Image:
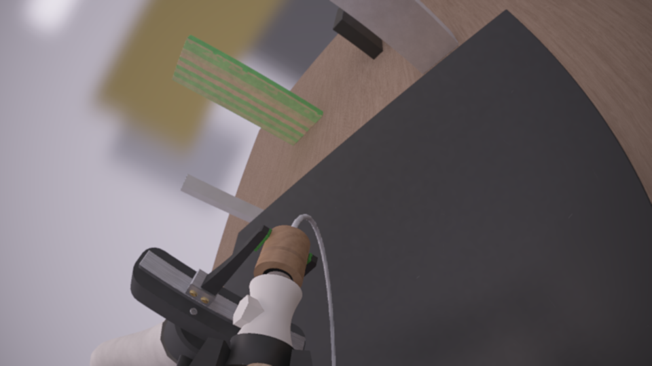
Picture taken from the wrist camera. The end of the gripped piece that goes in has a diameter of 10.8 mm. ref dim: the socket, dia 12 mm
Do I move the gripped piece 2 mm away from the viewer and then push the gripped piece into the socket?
No. Swing the gripped piece's tail end 3° to the left, pivoting on its tip. Then make that move, and slide it straight in.
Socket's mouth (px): (277, 278)
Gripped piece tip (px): (278, 280)
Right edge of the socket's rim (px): (292, 282)
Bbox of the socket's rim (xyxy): [263, 268, 292, 287]
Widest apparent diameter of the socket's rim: 30 px
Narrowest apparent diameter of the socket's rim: 18 px
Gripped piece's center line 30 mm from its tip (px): (263, 346)
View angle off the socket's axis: 52°
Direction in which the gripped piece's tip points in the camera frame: [0.05, -0.51, 0.86]
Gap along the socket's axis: 2 mm
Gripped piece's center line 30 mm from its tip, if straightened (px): (259, 346)
